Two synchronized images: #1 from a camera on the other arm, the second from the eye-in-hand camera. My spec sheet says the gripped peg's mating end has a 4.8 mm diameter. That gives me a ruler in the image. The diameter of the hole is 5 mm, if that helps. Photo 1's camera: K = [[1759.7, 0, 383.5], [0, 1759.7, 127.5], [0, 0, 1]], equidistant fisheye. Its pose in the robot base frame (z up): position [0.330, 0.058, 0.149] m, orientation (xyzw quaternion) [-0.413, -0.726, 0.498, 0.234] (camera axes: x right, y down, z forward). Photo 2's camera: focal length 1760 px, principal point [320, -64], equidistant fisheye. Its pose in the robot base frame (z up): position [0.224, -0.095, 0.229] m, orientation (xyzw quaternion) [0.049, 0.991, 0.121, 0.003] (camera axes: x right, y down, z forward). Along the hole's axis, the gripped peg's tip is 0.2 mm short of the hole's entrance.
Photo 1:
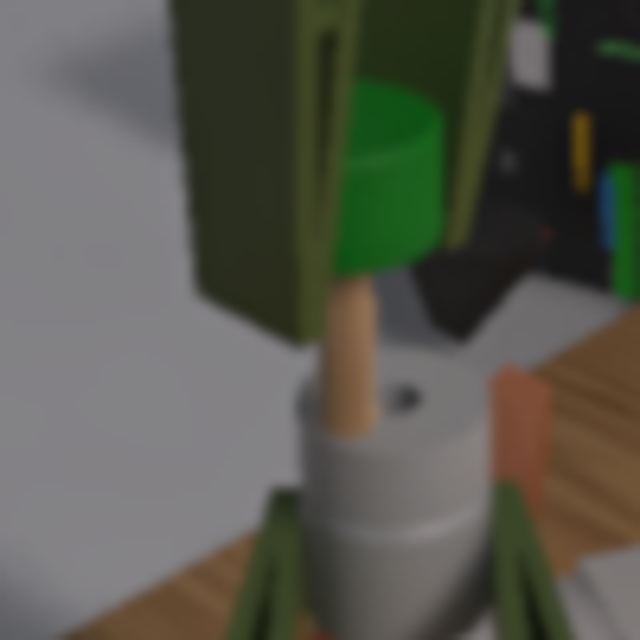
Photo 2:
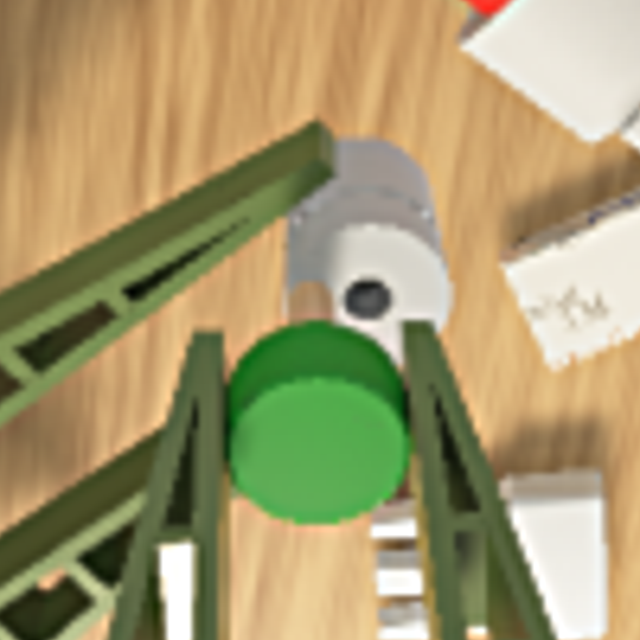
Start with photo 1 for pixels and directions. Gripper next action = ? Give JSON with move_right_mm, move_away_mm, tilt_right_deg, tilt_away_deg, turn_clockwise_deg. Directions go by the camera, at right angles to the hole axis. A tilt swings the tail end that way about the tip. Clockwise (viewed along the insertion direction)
{"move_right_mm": 3.8, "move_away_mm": 4.3, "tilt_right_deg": 0, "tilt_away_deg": 0, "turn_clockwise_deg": 0}
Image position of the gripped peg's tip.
[348, 425]
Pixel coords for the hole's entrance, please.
[392, 398]
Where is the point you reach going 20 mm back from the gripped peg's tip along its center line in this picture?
[339, 214]
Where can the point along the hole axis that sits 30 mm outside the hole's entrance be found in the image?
[384, 75]
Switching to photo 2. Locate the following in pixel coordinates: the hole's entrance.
[368, 299]
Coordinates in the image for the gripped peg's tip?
[311, 299]
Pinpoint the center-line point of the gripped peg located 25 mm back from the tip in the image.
[317, 433]
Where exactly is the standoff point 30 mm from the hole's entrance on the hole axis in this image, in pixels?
[385, 464]
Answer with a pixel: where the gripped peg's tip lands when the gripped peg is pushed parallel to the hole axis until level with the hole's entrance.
[311, 299]
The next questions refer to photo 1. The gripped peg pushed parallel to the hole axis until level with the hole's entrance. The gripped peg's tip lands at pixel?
[348, 427]
